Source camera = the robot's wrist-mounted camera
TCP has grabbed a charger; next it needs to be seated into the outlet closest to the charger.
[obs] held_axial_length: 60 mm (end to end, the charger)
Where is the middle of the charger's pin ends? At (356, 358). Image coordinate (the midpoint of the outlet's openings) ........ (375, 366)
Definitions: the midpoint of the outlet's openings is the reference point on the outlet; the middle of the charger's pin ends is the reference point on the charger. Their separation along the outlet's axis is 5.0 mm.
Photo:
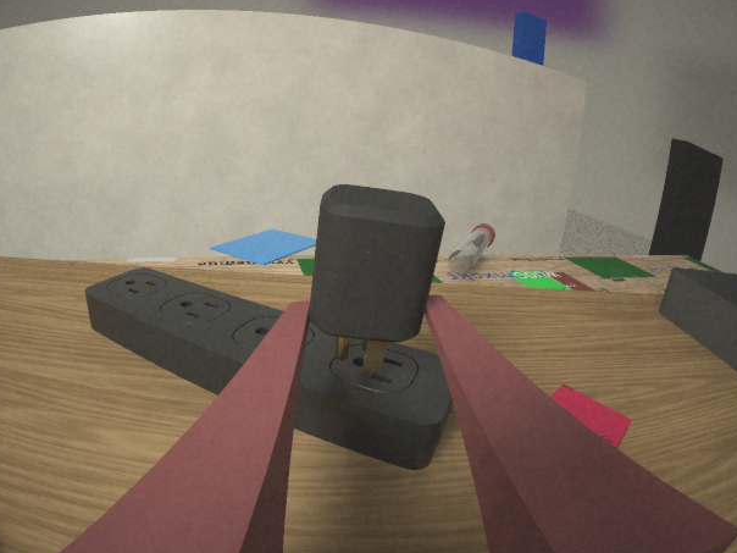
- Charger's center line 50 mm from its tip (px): (378, 229)
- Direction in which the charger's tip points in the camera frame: [-0.14, 0.90, 0.41]
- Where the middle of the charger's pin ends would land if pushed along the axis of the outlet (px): (355, 370)
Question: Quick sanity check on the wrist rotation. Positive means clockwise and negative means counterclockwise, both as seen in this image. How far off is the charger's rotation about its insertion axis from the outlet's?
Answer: -25°
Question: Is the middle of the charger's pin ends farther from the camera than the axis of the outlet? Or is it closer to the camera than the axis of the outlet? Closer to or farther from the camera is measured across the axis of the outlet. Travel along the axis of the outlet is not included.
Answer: Closer
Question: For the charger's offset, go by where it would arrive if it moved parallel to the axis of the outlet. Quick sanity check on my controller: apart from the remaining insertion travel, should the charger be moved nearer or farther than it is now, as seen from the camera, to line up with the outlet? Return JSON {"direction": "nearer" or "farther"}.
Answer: {"direction": "farther"}
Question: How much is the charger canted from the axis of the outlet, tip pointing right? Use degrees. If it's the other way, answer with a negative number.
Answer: -3
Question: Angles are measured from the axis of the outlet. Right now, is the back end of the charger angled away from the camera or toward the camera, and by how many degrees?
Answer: Toward the camera, 4 degrees
